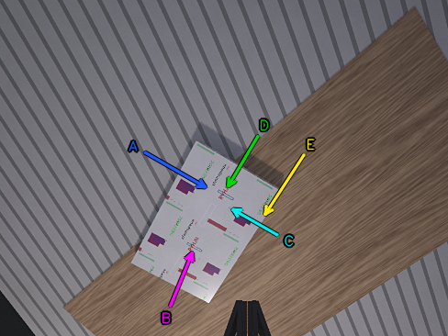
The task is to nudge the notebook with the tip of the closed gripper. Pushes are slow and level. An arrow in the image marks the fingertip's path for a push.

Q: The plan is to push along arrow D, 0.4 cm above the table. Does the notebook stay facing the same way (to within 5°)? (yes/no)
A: yes
